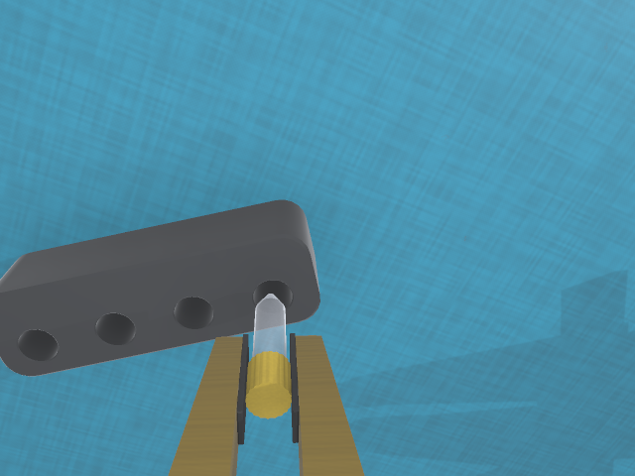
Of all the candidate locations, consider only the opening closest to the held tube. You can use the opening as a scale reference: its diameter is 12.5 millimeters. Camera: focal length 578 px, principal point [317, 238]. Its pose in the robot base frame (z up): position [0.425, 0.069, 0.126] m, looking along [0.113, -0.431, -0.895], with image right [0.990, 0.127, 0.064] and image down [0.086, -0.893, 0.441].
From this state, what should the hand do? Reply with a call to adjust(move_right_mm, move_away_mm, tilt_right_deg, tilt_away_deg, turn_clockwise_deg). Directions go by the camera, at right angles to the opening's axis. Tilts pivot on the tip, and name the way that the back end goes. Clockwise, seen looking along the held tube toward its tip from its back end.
adjust(0.7, 1.0, 0, 0, 0)
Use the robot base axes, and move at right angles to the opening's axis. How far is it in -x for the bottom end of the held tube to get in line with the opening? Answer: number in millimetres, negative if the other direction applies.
-0.8
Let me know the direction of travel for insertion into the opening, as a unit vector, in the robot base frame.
[0.00, 0.00, -1.00]
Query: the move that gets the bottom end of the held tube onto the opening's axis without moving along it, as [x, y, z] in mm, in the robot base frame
[0.8, -1.0, 0.0]
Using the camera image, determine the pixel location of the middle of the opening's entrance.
[272, 297]
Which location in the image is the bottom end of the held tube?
[270, 296]
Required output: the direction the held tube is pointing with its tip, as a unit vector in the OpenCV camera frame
[-0.06, -0.44, 0.89]
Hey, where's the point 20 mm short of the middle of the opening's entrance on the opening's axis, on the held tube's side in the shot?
[272, 334]
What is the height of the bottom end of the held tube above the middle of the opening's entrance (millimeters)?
1.0 mm
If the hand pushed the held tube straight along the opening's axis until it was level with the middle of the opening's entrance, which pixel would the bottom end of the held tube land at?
[270, 294]
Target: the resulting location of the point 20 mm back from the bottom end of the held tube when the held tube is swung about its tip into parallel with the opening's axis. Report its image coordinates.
[270, 333]
